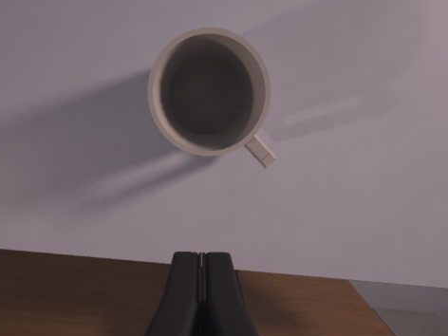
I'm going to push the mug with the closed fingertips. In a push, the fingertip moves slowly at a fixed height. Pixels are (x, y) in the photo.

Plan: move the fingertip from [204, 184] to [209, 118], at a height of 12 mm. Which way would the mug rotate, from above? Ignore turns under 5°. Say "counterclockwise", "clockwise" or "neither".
neither
